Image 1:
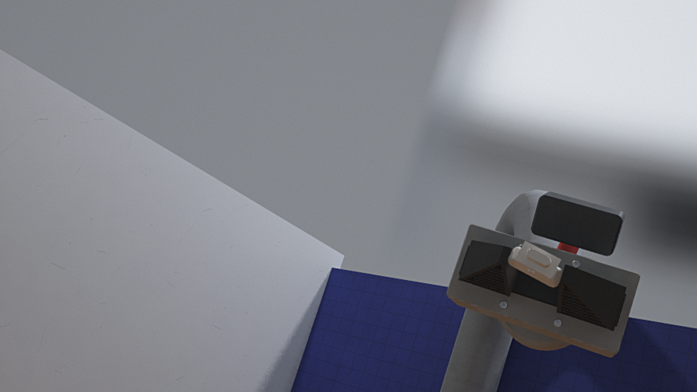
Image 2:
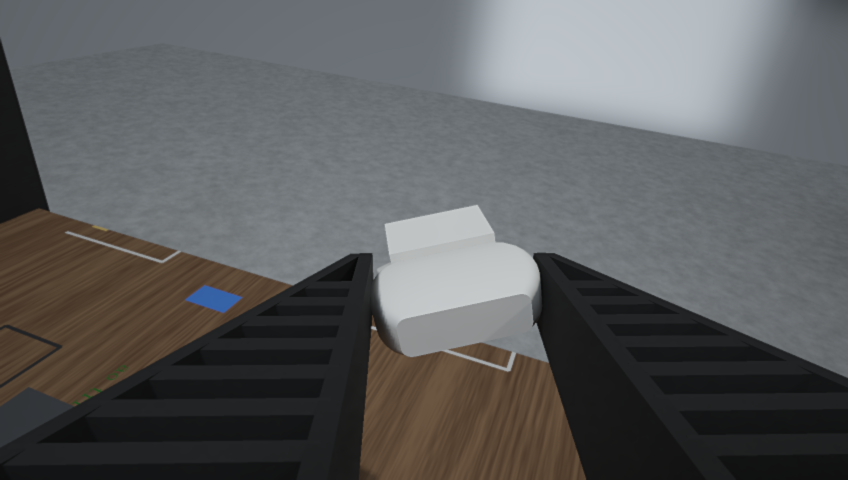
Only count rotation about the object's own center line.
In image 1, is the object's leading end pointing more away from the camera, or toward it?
Toward
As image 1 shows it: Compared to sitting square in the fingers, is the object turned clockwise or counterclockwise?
Clockwise
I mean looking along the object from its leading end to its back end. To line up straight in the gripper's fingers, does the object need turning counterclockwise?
Yes
